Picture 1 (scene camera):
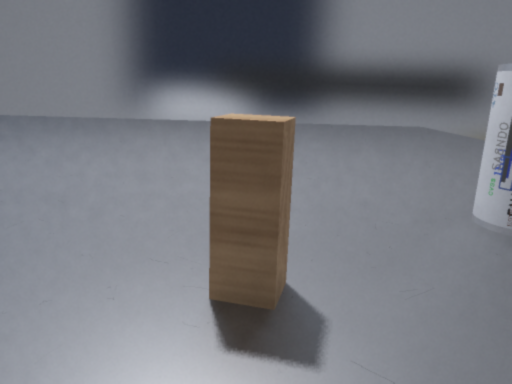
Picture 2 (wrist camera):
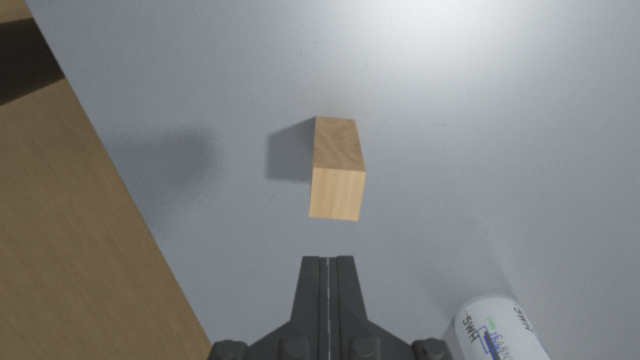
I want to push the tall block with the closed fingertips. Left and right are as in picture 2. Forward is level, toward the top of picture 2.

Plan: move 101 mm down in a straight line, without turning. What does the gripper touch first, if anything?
Nothing
